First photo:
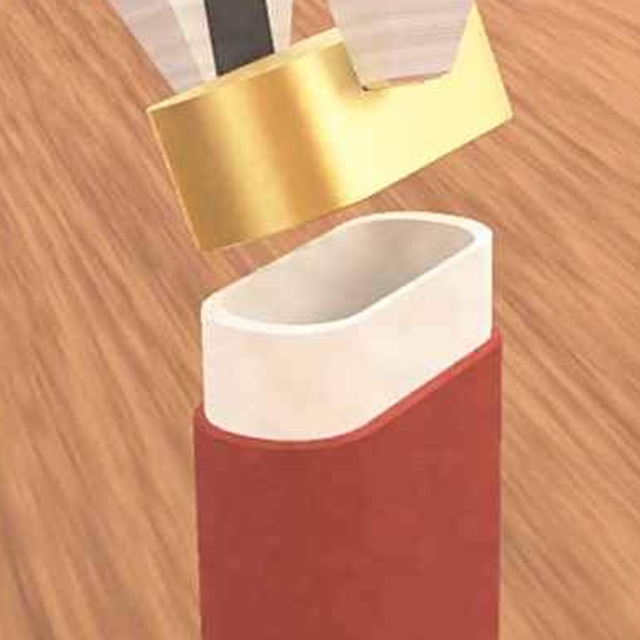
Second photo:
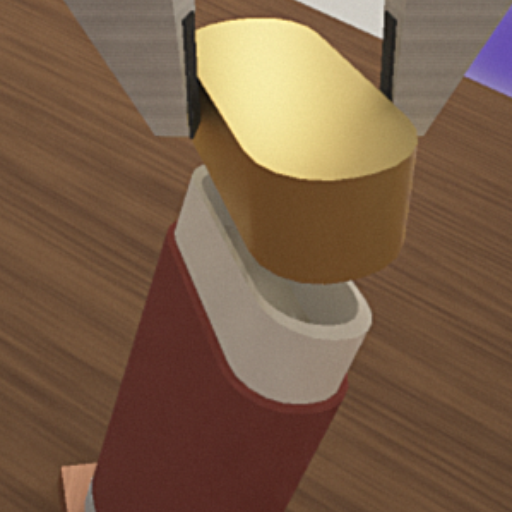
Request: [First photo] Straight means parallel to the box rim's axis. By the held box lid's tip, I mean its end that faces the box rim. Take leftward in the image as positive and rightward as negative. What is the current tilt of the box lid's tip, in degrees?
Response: -19°

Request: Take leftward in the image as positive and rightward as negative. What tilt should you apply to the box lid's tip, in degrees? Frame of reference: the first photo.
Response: 19°

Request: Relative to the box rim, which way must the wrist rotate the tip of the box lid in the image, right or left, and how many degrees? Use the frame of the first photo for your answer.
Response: Left, 19 degrees

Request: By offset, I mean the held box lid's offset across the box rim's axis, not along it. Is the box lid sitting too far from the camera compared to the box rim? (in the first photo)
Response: Yes

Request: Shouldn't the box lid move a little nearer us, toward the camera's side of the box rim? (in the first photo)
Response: Yes

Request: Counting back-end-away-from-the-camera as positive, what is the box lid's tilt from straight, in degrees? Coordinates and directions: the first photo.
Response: 10 degrees

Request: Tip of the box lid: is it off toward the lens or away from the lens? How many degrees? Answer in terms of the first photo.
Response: Toward the lens, 10°

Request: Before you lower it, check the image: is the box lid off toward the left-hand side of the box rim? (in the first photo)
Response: No
